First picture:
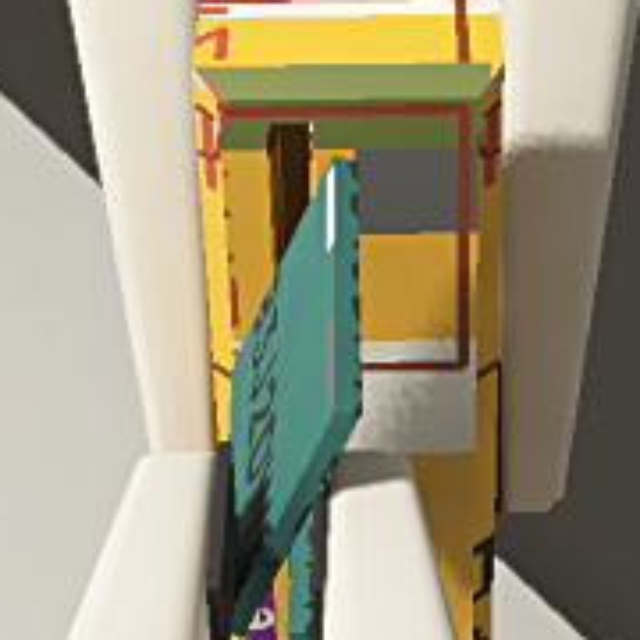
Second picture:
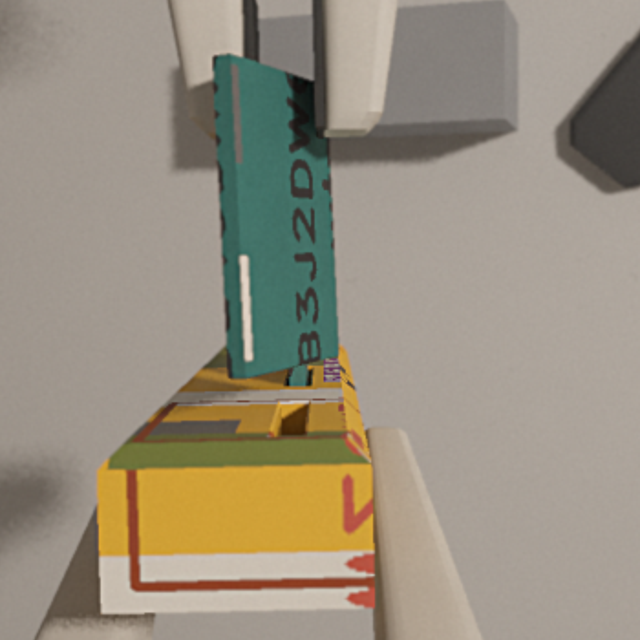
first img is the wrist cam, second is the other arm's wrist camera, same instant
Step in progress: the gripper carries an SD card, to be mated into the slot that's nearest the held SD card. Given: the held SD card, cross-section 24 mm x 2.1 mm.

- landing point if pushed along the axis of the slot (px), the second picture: (289, 419)
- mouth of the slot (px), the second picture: (291, 416)
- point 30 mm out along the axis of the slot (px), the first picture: (281, 475)
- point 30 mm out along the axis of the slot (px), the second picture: (284, 144)
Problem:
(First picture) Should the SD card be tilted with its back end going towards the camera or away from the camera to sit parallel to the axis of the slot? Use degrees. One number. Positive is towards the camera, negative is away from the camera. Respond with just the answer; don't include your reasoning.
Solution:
1
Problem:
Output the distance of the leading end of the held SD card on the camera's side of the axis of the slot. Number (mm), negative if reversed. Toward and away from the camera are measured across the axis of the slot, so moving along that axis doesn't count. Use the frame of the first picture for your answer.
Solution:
2.1
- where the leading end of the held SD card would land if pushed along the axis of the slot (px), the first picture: (294, 227)
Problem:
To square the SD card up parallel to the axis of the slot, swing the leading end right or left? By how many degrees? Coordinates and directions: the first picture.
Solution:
1 degree right
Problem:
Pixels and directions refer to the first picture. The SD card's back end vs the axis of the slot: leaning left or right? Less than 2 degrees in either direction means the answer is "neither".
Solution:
neither
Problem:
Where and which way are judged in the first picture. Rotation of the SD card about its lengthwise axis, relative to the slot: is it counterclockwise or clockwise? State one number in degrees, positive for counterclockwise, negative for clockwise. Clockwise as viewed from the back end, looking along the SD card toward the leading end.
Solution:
-23
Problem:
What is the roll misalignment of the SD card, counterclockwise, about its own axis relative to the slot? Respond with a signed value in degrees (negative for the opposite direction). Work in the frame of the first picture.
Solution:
-23
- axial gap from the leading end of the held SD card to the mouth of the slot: 5.8 mm
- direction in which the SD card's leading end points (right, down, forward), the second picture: [0.05, 1.00, 0.03]
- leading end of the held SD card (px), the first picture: (292, 265)
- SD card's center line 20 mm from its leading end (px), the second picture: (279, 182)
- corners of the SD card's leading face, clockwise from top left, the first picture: (333, 152), (356, 160), (254, 371), (232, 364)
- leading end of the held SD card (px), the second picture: (288, 366)
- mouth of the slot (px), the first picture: (294, 247)
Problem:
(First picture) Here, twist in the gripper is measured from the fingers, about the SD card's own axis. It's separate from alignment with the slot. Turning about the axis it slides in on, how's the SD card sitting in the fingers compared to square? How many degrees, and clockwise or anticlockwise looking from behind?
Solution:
23 degrees clockwise
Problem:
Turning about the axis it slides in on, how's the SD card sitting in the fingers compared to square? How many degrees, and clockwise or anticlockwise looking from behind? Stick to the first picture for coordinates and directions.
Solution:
23 degrees clockwise
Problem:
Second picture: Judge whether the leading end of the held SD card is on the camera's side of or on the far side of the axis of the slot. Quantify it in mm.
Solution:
2.1 mm to the camera's side
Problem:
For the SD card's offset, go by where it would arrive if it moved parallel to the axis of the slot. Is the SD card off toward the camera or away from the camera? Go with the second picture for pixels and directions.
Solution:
toward the camera
